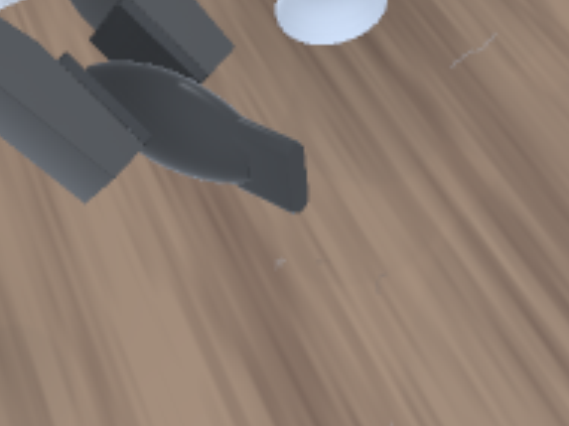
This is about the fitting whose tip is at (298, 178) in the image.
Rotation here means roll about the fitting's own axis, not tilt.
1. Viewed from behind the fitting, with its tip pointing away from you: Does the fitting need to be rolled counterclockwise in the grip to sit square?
No

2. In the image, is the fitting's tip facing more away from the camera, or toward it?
Toward

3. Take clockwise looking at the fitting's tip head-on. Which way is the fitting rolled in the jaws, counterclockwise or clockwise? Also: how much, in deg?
18.7° clockwise
